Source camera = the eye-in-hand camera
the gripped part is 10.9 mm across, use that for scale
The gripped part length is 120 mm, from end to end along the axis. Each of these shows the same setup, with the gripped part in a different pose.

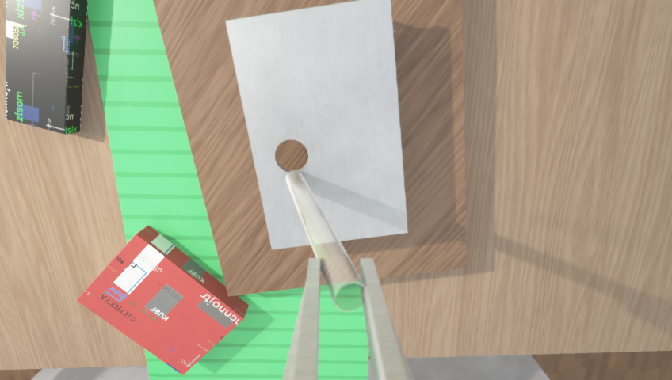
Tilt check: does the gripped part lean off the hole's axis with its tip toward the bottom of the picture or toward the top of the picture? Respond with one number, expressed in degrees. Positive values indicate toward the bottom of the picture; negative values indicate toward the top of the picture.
-3
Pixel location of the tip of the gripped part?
(294, 178)
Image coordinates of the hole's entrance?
(291, 156)
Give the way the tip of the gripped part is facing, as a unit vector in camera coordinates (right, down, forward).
[-0.23, -0.33, 0.91]

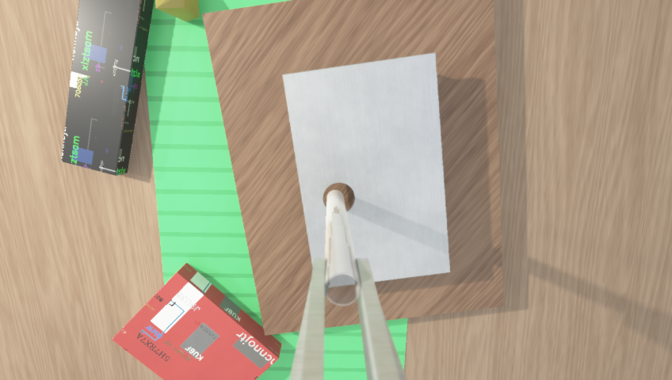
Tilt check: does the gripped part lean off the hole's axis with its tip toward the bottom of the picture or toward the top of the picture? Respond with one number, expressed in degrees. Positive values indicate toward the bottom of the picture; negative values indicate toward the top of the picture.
0
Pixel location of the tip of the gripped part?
(335, 198)
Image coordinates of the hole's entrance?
(339, 198)
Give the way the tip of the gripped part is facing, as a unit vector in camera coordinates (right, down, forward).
[0.00, -0.21, 0.98]

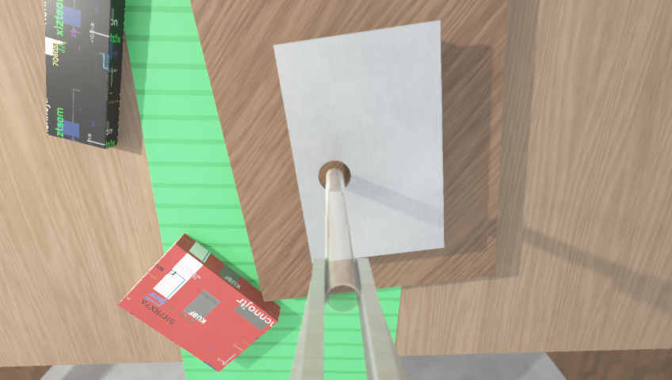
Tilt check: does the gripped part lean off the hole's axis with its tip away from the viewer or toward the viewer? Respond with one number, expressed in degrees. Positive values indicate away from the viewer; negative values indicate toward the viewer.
0
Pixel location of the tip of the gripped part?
(334, 176)
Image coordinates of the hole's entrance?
(334, 176)
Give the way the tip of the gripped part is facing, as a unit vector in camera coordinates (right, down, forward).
[0.00, -0.35, 0.94]

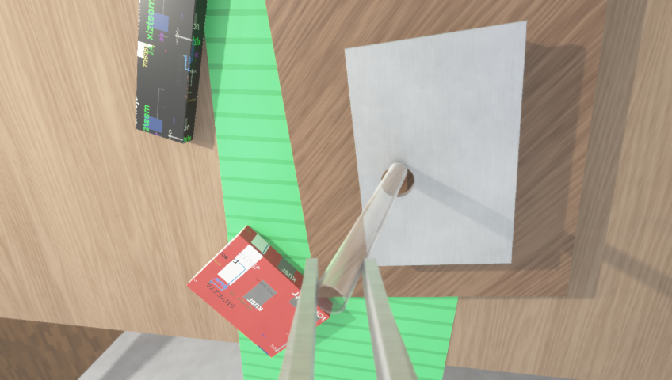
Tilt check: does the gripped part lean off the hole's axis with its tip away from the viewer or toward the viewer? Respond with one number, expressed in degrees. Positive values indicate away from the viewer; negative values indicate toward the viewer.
0
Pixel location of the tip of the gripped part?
(398, 171)
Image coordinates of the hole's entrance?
(397, 181)
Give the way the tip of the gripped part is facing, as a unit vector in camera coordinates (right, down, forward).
[0.36, -0.38, 0.86]

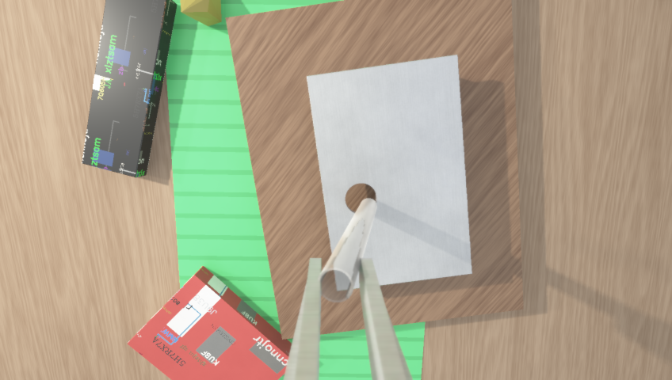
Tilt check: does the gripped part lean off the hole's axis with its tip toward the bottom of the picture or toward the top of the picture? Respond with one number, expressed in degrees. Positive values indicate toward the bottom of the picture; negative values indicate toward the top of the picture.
1
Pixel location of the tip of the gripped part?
(368, 206)
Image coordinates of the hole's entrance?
(361, 198)
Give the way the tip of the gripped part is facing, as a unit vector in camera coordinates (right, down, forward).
[0.20, -0.15, 0.97]

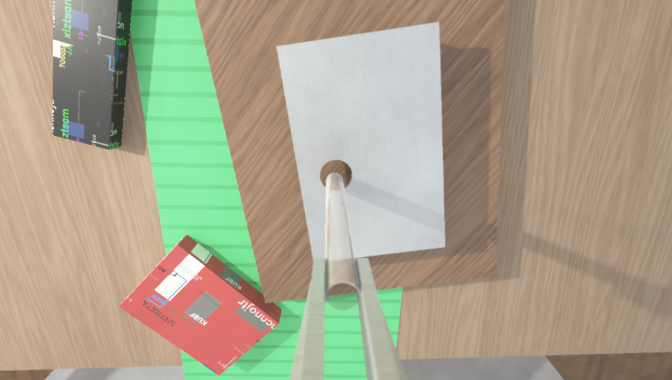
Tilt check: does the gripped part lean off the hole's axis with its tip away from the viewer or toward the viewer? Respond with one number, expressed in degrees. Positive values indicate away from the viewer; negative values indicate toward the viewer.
0
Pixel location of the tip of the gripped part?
(334, 180)
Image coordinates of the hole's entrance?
(336, 175)
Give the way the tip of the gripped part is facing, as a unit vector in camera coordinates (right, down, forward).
[0.00, -0.32, 0.95]
